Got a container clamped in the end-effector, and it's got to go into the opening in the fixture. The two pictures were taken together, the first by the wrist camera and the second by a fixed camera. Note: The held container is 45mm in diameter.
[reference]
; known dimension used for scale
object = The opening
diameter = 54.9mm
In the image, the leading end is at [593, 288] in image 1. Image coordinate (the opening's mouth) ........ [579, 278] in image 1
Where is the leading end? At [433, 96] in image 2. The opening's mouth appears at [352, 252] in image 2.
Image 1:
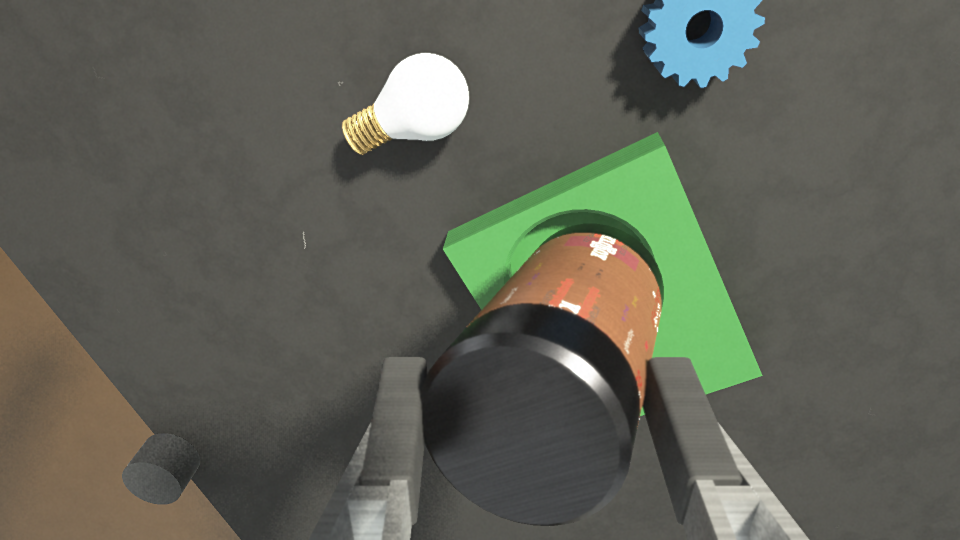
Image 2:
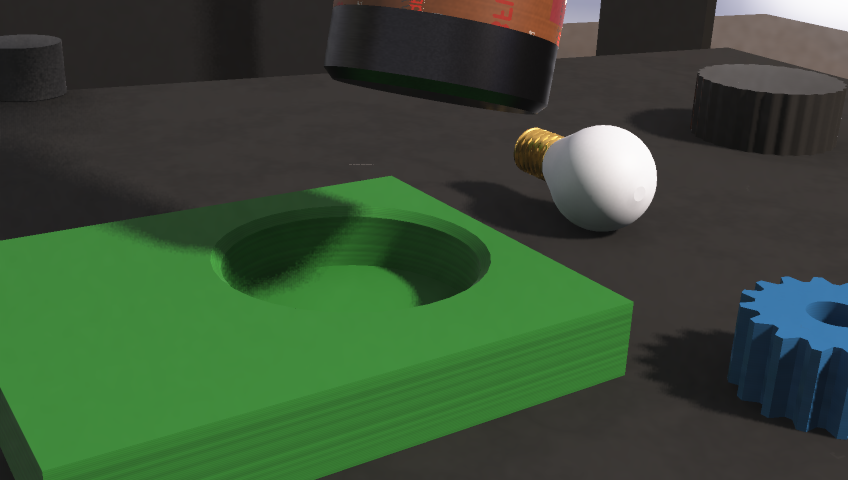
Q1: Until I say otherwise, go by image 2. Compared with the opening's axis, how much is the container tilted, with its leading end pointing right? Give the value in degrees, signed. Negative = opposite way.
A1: -8
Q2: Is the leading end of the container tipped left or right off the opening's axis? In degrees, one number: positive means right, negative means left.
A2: -8
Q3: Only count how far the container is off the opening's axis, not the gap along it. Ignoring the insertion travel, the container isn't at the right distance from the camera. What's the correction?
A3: Move it farther from the camera.
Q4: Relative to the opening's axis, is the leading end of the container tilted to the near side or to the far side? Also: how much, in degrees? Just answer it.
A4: 15° to the near side
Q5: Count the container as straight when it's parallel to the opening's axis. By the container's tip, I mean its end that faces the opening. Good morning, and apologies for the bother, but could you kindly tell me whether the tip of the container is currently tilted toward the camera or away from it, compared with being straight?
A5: Toward
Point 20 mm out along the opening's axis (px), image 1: [581, 306]
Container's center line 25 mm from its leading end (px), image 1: [578, 317]
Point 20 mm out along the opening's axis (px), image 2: [352, 161]
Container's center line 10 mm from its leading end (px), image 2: [442, 46]
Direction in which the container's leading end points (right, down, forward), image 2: [-0.17, 0.98, 0.10]
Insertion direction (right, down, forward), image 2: [-0.03, 0.93, 0.37]
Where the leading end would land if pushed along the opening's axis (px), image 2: [428, 255]
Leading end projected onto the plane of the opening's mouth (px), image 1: [587, 242]
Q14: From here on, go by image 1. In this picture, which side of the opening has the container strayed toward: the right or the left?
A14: It has strayed toward the right.
